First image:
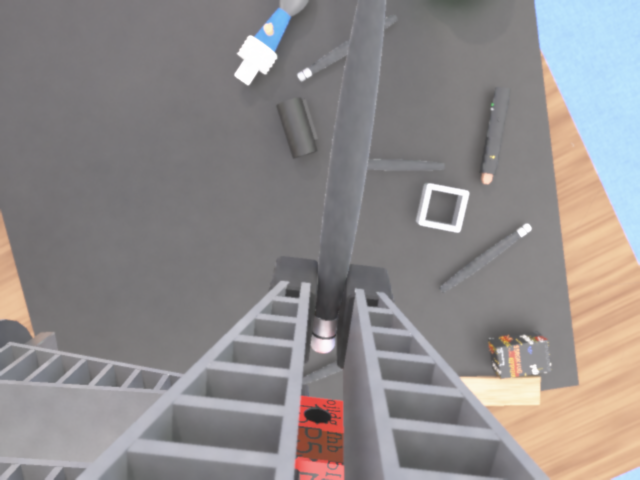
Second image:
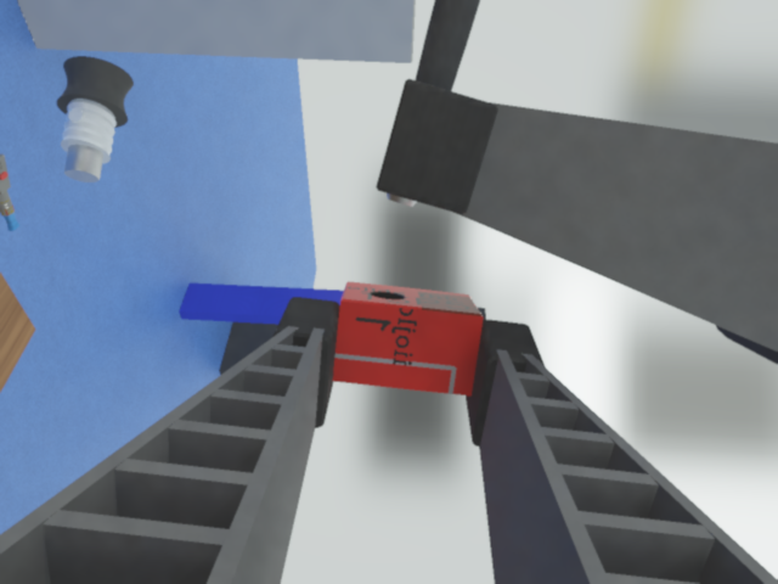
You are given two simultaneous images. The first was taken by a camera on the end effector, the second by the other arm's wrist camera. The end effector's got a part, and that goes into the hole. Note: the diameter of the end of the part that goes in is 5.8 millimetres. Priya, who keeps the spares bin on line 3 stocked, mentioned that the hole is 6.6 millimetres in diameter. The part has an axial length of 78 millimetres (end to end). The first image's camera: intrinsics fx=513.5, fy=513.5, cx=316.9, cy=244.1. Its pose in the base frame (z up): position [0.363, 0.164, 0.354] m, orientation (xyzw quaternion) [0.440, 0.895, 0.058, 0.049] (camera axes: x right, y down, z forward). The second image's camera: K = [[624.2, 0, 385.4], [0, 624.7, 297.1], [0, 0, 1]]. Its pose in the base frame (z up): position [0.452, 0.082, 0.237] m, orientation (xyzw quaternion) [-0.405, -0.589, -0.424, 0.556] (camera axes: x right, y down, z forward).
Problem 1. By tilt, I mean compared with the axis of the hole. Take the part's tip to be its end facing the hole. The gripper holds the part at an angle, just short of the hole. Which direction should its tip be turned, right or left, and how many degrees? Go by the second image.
Right, 9.3 degrees
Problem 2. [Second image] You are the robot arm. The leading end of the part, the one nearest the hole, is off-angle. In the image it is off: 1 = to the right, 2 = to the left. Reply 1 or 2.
2
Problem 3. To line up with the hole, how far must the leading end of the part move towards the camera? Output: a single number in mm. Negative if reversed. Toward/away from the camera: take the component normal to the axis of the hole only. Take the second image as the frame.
-1.4
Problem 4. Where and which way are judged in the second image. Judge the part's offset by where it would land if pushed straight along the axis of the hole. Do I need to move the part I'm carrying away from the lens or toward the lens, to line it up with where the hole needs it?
I need to move it away from the lens.
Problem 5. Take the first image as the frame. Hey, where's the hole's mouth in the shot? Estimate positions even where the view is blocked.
[317, 415]
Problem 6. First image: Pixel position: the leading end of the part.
[321, 346]
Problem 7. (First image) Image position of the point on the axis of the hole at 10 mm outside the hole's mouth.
[322, 378]
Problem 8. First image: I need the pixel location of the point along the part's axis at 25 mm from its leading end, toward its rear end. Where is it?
[335, 250]
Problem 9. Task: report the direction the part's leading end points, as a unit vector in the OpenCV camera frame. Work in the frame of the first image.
[-0.12, 0.92, 0.38]
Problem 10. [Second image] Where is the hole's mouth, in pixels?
[387, 295]
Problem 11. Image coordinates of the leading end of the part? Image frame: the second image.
[400, 202]
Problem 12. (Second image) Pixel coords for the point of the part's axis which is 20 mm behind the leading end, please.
[430, 95]
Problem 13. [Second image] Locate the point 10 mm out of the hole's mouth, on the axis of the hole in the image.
[393, 244]
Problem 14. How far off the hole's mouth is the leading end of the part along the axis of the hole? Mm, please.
18.2 mm
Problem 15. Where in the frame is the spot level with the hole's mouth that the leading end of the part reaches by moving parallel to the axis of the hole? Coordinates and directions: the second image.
[389, 297]
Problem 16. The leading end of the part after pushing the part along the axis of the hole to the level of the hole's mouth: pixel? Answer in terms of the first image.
[312, 415]
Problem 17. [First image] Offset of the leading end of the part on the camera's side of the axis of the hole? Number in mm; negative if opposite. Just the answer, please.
0.4
